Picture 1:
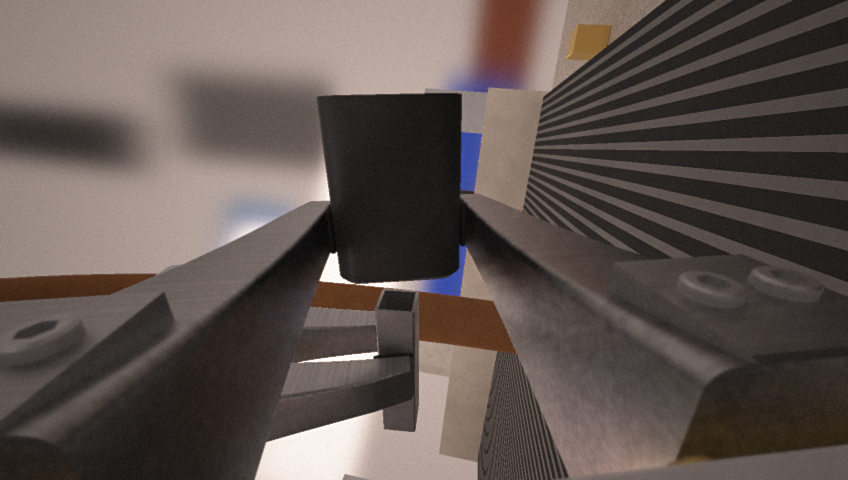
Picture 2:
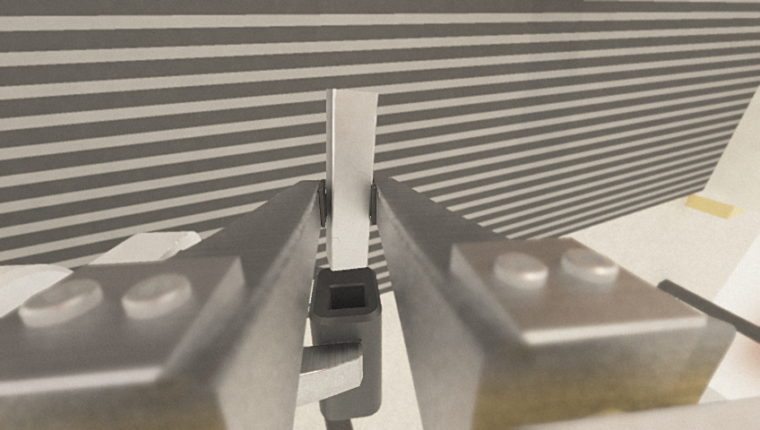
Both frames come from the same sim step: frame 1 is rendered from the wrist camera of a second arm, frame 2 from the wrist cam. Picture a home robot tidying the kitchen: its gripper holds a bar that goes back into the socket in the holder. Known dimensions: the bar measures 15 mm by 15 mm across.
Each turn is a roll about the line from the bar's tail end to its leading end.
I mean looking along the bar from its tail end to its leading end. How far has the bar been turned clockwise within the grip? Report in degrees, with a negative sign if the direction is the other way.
-11

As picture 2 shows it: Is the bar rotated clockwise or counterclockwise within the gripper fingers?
counterclockwise

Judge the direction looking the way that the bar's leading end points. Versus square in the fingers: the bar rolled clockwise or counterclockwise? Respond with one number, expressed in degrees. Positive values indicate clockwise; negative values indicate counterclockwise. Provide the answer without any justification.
-11

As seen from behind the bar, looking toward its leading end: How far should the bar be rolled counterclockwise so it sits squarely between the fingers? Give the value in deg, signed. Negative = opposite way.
-11
